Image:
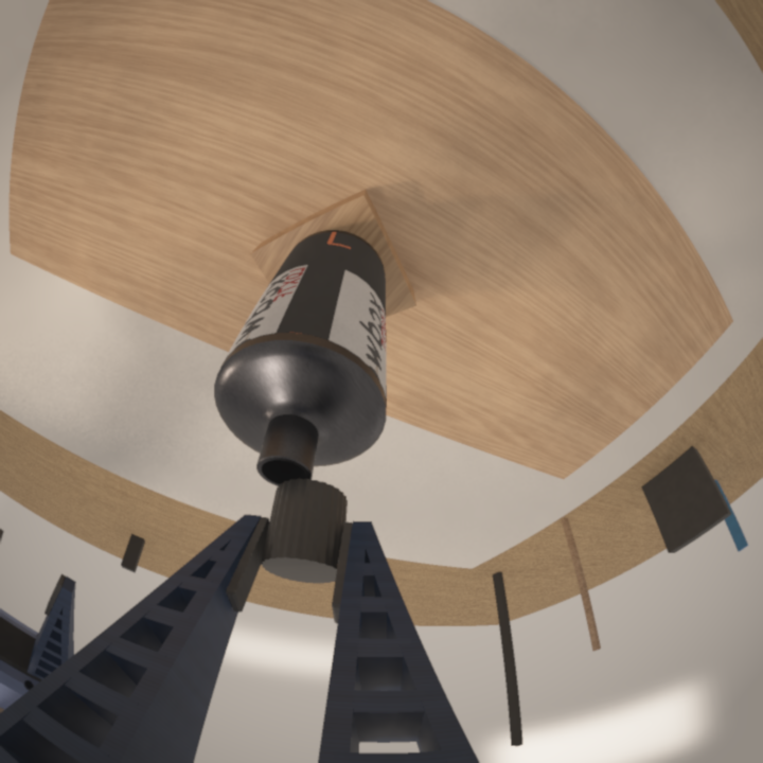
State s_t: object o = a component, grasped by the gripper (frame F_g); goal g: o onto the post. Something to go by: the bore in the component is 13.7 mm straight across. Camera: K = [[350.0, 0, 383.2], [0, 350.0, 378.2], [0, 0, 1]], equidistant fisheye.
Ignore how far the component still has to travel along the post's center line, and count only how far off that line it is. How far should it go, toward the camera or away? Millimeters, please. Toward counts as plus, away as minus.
+7 mm
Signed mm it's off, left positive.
-7 mm
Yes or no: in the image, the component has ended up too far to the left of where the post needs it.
No
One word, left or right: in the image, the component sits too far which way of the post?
right
